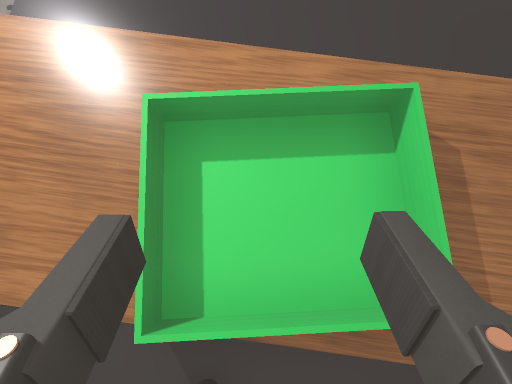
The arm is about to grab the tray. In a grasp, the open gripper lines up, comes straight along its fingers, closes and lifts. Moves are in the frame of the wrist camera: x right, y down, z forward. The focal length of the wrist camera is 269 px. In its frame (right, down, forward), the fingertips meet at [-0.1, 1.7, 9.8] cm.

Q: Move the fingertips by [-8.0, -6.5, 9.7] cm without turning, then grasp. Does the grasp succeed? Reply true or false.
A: true

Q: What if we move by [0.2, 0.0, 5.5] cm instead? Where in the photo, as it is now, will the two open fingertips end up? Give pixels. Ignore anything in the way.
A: [185, 222] and [329, 220]

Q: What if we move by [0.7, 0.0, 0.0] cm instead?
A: [159, 239] and [385, 236]
